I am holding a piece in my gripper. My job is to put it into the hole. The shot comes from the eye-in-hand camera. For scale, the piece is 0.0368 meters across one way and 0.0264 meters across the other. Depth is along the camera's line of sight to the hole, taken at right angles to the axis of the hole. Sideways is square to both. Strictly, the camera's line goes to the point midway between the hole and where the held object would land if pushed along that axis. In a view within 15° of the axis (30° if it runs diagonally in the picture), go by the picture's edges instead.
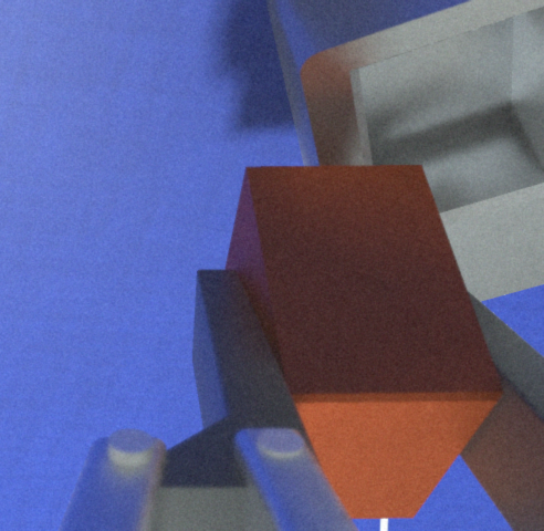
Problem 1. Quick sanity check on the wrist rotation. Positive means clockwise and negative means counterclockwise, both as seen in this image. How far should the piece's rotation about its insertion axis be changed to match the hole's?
-20°
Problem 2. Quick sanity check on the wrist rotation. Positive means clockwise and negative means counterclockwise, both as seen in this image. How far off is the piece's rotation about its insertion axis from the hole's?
20°
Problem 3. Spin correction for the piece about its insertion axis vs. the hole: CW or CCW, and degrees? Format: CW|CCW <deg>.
CCW 20
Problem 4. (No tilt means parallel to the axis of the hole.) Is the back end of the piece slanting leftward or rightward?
It slants leftward.
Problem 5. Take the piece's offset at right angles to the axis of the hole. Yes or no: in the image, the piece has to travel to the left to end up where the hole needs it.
No
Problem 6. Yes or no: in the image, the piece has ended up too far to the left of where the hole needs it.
Yes
